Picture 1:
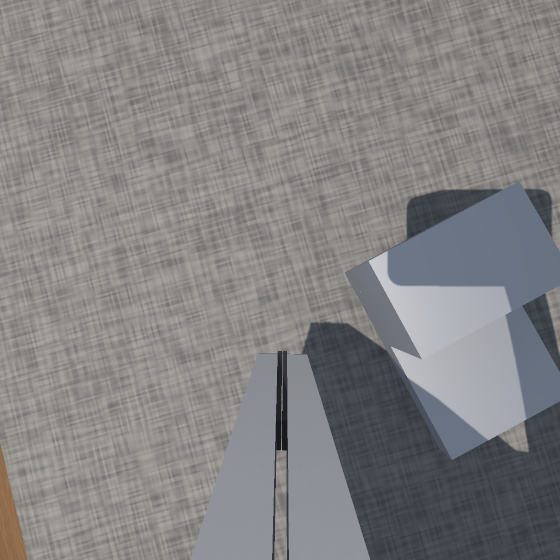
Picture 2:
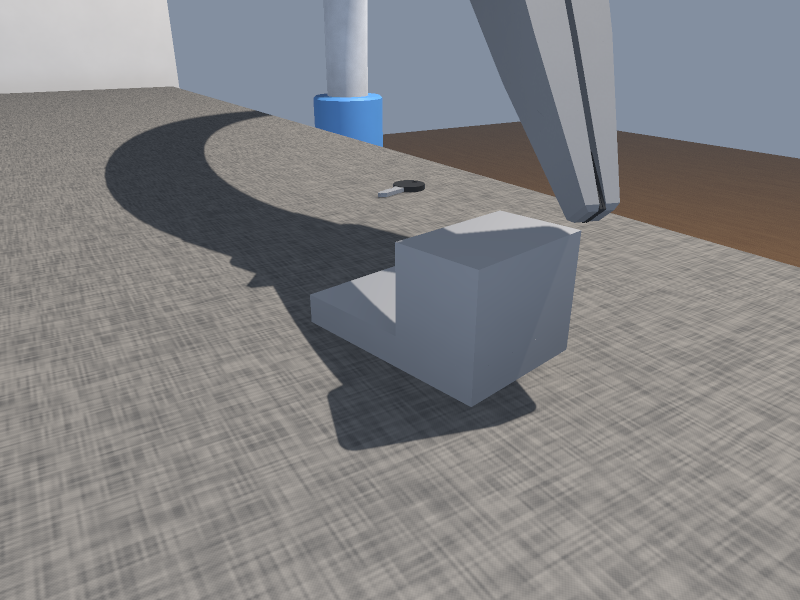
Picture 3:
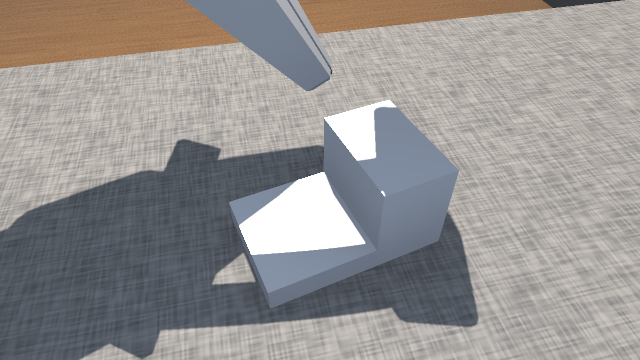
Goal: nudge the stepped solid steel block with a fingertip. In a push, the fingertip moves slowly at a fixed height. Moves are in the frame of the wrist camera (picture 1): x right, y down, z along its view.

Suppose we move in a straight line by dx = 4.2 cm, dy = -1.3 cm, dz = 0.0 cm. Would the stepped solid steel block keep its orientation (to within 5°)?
Yes

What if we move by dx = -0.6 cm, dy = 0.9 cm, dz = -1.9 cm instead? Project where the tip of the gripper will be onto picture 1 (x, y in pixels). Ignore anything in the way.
(256, 423)

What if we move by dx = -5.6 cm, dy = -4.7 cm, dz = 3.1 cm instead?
(128, 217)

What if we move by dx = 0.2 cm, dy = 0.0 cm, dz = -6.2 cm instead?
(298, 484)
